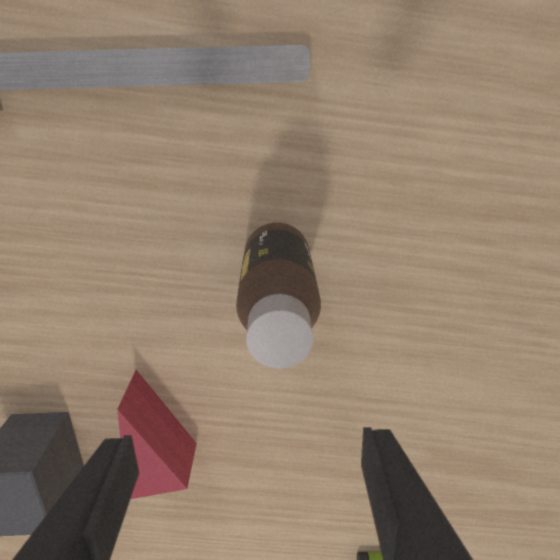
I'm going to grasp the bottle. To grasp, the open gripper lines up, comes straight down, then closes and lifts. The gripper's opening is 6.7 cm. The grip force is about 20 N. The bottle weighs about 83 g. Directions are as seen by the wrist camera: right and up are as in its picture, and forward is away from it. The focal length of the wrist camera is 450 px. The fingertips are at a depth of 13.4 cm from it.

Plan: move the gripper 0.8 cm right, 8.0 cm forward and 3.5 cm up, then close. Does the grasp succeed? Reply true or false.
true

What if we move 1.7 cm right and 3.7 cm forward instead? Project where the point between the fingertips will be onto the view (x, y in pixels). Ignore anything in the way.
(299, 413)

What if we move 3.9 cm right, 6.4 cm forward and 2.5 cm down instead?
(348, 450)

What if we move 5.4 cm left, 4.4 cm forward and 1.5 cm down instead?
(120, 445)

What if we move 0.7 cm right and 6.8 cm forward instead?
(274, 392)

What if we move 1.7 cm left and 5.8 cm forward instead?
(218, 398)

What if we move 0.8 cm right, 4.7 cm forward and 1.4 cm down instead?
(277, 441)

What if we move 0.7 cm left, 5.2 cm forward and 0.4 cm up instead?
(240, 392)

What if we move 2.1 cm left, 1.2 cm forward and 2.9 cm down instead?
(187, 524)
